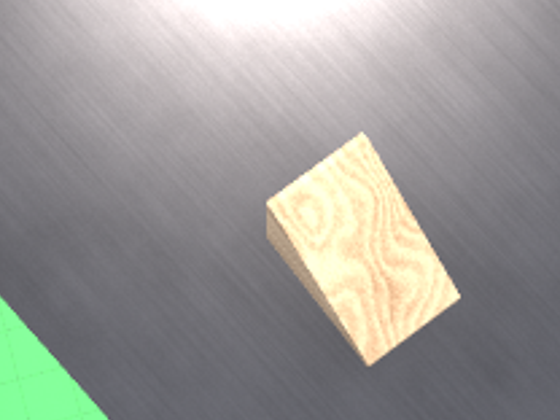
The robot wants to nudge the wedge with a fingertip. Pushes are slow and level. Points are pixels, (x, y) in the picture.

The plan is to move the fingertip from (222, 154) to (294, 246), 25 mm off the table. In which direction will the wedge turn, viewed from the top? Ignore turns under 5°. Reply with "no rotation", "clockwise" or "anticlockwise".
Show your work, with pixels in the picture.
In the picture, it goes mostly down.
The center of mass is at (349, 238). Projected to the push's height, it's at (351, 225).
The push's line passes left of the center of mass.
Pushing down, left of the center of mass, turns it counterclockwise.
Answer: anticlockwise
